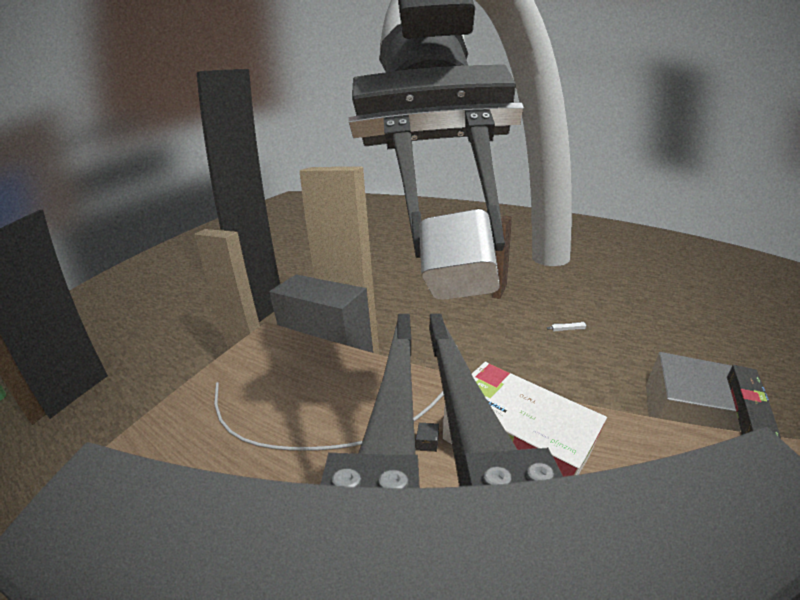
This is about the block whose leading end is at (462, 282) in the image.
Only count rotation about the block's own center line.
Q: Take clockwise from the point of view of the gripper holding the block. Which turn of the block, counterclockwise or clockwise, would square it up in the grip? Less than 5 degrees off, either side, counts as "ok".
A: Counterclockwise

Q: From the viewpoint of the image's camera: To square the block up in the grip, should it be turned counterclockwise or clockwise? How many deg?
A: 12 degrees clockwise
